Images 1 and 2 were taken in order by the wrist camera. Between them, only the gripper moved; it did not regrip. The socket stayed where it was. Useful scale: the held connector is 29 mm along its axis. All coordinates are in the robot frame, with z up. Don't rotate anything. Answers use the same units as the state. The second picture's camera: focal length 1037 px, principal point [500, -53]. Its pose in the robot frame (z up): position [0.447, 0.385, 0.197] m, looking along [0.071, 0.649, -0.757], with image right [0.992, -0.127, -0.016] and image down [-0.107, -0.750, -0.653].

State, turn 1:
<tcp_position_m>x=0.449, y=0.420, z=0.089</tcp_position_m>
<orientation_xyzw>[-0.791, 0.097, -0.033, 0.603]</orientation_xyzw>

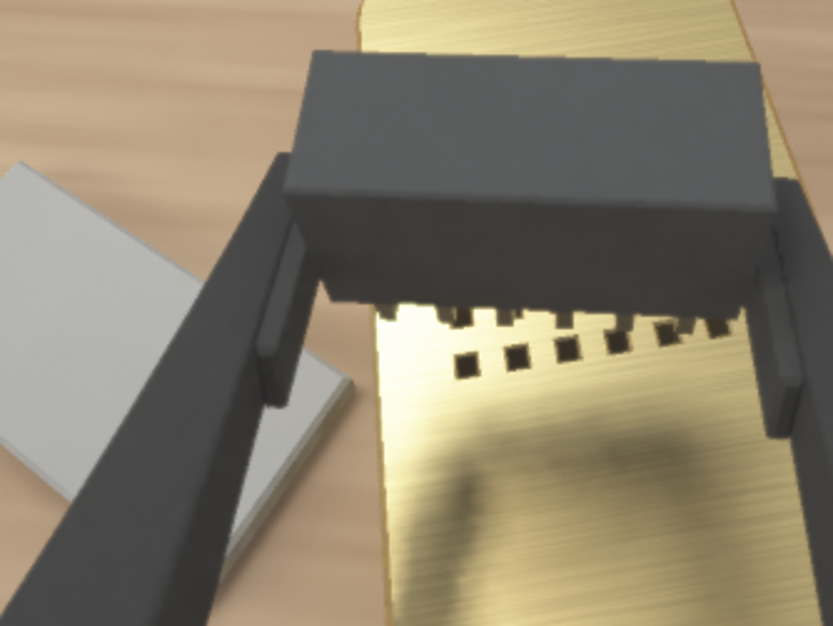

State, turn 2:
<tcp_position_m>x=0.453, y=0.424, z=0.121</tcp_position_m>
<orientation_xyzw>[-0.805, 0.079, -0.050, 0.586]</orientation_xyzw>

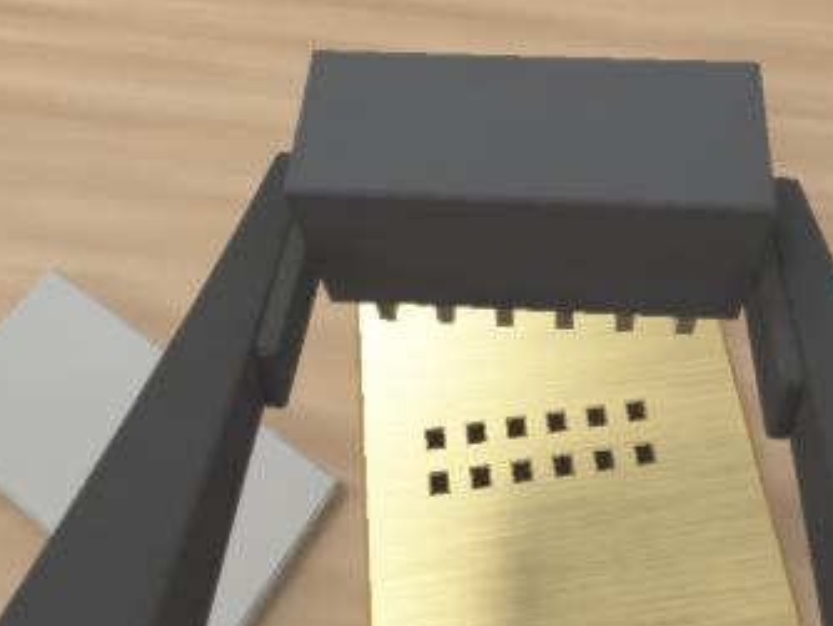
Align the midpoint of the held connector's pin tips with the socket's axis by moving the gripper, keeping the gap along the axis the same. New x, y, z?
x=0.454, y=0.424, z=0.121
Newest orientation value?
[-0.805, 0.079, -0.050, 0.586]
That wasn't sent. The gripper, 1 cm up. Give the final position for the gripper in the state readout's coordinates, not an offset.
x=0.453, y=0.424, z=0.131
